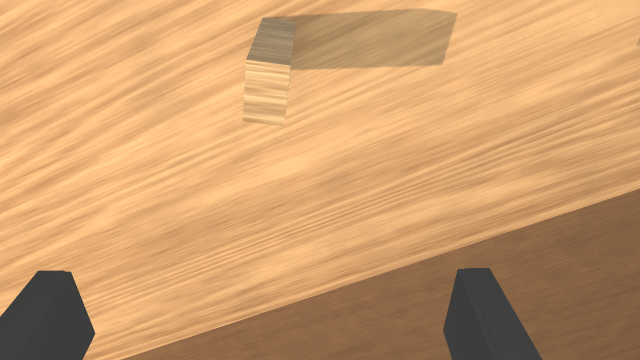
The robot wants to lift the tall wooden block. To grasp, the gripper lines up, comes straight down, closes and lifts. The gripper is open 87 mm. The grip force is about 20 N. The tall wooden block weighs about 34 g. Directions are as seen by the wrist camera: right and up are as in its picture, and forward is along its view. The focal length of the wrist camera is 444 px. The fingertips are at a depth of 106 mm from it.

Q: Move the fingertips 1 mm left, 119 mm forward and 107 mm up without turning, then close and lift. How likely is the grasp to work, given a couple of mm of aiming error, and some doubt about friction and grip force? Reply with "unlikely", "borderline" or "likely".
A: unlikely

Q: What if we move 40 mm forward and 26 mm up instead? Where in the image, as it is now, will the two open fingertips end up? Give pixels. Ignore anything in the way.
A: [149, 189] and [414, 188]
